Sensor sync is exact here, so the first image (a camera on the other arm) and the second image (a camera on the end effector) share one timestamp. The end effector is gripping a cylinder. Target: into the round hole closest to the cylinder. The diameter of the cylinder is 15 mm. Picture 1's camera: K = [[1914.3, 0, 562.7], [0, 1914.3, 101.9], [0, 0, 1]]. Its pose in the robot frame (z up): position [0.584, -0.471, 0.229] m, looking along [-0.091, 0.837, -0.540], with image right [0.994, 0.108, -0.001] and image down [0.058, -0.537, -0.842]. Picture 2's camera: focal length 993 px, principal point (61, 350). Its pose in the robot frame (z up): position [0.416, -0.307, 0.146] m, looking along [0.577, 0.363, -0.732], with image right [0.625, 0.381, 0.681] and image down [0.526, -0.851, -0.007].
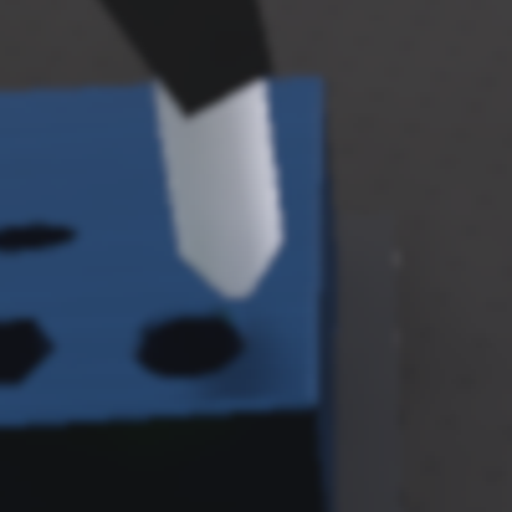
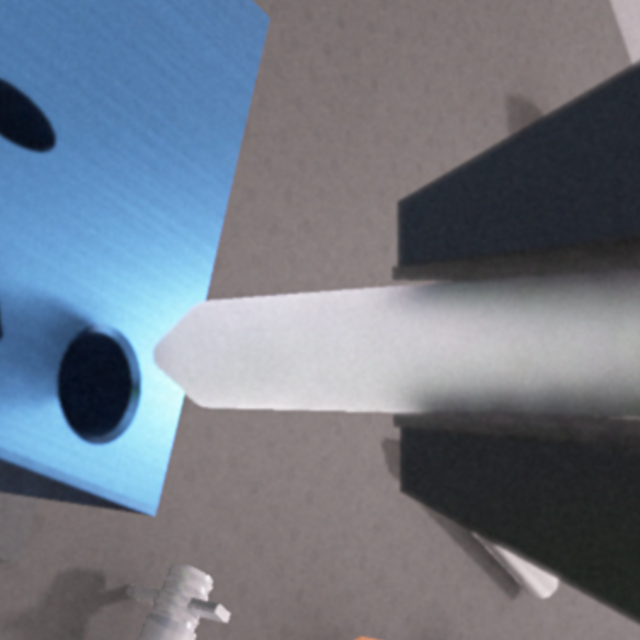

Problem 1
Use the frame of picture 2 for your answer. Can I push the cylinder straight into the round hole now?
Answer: Not yet. Move the cylinder 4 mm down in the image and 9 mm closer to the camera. Then guide it straight in.
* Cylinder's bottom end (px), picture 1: (236, 288)
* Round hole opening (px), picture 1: (189, 340)
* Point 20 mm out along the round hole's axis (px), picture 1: (175, 233)
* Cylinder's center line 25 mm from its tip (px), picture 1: (218, 151)
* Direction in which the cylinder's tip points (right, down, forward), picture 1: [0.02, 0.85, 0.53]
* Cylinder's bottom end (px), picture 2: (162, 355)
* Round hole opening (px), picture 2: (101, 384)
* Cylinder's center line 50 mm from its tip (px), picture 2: (502, 346)
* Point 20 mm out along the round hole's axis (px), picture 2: (211, 387)
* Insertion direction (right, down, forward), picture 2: [-0.68, 0.01, 0.73]
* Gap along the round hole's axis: 4 mm
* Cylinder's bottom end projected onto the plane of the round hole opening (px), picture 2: (143, 355)
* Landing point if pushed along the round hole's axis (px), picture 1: (239, 308)
